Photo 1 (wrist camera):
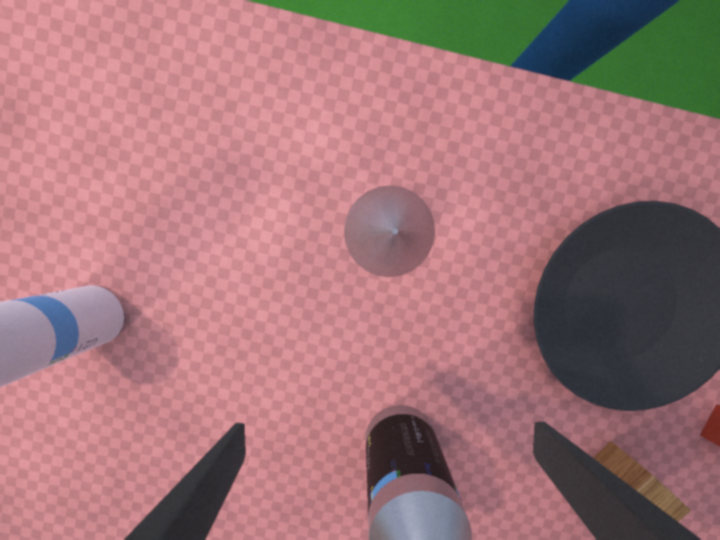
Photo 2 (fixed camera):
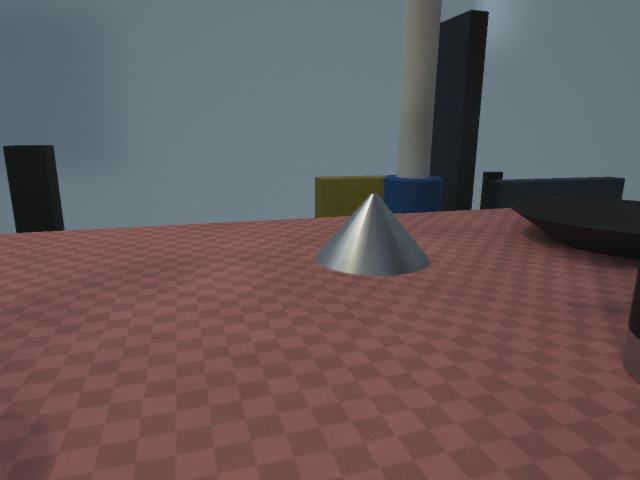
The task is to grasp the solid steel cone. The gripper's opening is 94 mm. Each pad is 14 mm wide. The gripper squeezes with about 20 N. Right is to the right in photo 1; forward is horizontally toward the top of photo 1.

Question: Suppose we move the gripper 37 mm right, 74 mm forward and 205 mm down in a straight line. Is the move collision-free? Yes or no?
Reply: No
